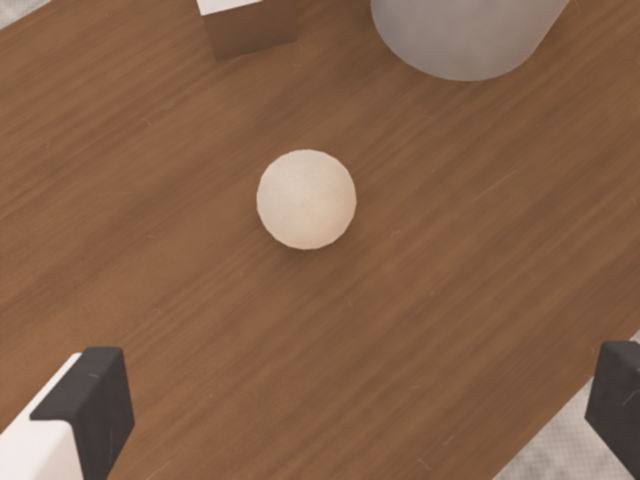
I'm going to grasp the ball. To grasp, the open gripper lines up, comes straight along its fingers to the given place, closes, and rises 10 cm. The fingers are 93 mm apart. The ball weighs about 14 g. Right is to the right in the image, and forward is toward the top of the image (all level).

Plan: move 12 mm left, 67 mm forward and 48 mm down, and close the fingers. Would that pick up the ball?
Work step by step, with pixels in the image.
Open fingertips: (174, 176) and (440, 174)
Their height above the table: 25 mm
Way in: clear.
The fingers overlap it by 15 mm from their tips.
Width at the pads: 33 mm
Once gripped, the pads press on it about 15° from head-on.
Weight: about 14 g
Center of mass: (306, 199)
The pads can hold that.
Answer: Yes

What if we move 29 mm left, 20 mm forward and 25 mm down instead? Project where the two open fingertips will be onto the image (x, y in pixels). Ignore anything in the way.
(68, 304) and (416, 301)

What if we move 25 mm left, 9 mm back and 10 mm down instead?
(25, 429) and (455, 422)

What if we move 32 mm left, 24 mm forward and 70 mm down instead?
(124, 310) and (379, 307)

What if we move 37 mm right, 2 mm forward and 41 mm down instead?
(313, 375) and (630, 371)

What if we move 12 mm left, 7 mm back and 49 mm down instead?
(151, 403) and (457, 398)

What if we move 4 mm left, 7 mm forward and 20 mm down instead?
(149, 352) and (520, 347)

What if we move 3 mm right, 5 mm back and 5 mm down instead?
(150, 412) and (591, 405)
